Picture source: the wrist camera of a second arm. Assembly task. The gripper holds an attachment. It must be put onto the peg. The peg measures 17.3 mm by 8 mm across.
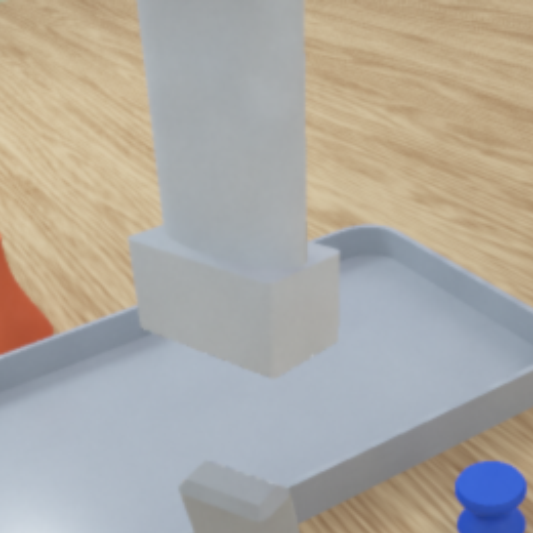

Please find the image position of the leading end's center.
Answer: (239, 334)

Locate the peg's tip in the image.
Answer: (230, 482)

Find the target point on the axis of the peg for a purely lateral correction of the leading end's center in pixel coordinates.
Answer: (186, 335)

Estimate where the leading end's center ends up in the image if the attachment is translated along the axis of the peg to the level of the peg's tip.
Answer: (276, 482)

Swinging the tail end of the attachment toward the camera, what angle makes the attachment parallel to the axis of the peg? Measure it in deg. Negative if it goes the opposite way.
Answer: +3

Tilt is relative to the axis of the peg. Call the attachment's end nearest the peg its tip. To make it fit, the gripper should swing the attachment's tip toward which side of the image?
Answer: Right

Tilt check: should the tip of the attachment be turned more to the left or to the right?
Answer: right

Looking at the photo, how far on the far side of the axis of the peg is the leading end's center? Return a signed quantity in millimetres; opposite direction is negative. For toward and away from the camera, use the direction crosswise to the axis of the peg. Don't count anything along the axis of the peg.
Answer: -3.0

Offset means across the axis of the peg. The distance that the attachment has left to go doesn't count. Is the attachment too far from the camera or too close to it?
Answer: Too close to the camera, by 3.0 mm.

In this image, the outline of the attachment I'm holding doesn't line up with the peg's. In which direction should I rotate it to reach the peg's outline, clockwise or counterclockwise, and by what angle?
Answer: Counterclockwise, 3°.

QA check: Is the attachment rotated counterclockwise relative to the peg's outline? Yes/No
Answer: No
